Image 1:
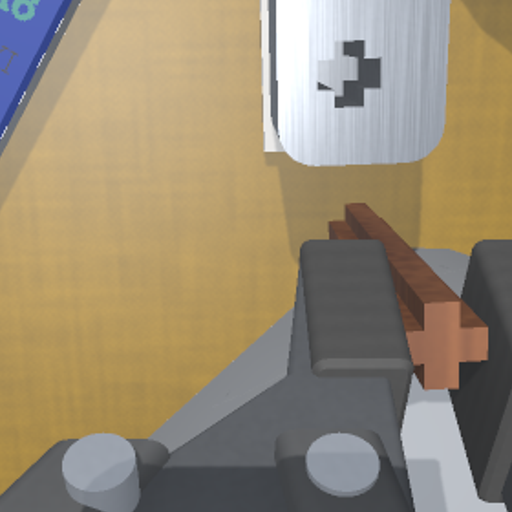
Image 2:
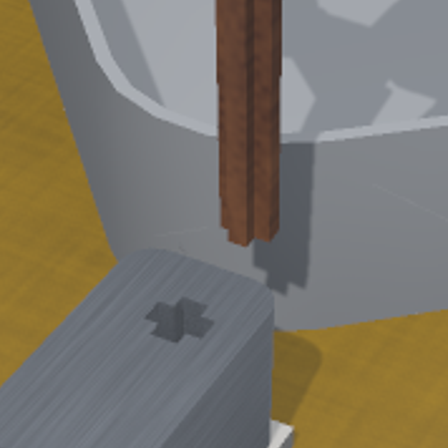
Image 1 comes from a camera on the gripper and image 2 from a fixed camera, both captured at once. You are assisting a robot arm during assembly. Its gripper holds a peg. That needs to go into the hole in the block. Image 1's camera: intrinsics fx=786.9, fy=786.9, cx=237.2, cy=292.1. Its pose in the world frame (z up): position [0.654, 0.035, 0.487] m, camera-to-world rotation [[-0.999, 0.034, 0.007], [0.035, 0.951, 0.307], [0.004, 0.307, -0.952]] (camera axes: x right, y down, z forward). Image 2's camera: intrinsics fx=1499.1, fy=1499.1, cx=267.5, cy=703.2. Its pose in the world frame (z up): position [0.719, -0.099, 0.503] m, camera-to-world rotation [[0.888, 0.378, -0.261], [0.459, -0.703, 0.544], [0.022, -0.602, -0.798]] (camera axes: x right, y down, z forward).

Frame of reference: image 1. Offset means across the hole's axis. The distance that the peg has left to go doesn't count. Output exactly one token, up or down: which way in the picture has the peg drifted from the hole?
down
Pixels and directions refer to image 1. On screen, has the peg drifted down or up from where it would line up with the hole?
Down
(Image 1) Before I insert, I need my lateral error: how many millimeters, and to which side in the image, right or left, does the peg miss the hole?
1.8 mm, right
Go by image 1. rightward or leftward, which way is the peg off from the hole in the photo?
rightward
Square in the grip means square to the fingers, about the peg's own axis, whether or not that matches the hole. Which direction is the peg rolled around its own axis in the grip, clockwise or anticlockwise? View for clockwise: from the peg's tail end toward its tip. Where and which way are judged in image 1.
Anticlockwise
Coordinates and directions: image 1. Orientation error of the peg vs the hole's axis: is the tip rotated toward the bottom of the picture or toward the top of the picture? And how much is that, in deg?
Down, 2°
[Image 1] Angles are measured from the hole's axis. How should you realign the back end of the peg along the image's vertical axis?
Tilt it down
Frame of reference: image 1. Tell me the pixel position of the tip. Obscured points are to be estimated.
(355, 229)
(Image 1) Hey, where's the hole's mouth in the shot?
(349, 74)
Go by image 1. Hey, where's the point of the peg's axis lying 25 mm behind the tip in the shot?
(386, 271)
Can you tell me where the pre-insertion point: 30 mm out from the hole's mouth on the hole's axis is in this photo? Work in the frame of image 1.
(390, 87)
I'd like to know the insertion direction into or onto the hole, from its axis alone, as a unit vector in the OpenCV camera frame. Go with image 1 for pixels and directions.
[0.00, -0.31, 0.95]
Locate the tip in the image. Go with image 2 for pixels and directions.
(249, 228)
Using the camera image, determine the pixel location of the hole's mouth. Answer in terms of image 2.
(179, 319)
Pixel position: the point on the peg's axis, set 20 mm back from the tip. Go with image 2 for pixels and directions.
(249, 100)
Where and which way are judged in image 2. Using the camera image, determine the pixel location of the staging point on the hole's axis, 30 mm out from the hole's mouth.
(173, 112)
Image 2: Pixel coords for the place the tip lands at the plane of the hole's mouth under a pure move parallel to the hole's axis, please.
(249, 230)
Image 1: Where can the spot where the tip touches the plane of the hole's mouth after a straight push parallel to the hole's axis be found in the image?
(354, 228)
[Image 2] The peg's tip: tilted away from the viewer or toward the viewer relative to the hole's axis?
Away
